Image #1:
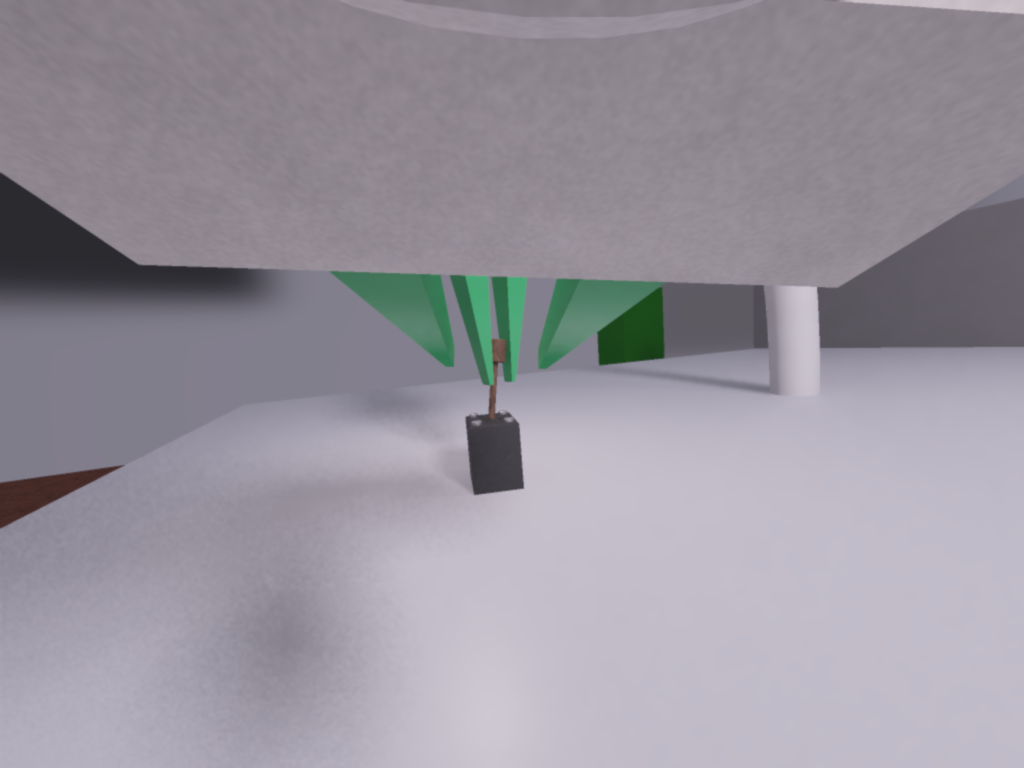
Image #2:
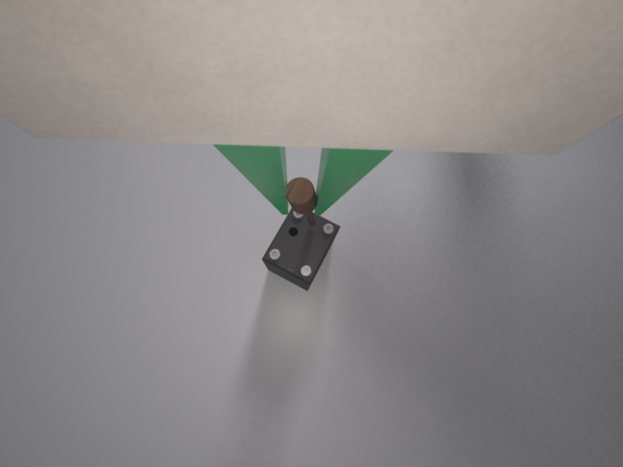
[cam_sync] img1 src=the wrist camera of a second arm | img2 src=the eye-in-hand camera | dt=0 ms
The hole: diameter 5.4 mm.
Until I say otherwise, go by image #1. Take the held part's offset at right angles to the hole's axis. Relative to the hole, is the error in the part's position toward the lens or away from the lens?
Toward the lens
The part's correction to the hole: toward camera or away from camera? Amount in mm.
Away from camera, 9.8 mm.
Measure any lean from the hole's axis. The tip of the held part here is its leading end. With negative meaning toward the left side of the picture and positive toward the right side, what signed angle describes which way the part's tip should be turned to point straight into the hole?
+8°
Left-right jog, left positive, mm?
-6.7 mm
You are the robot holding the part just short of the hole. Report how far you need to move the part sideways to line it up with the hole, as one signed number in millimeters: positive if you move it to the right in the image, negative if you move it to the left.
+6.7 mm
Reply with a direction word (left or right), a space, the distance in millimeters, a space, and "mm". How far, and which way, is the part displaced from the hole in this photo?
left 6.7 mm
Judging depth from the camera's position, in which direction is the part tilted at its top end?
Away from the camera's position
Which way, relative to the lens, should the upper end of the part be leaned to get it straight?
Toward the lens
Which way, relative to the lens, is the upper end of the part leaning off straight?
Away from the lens
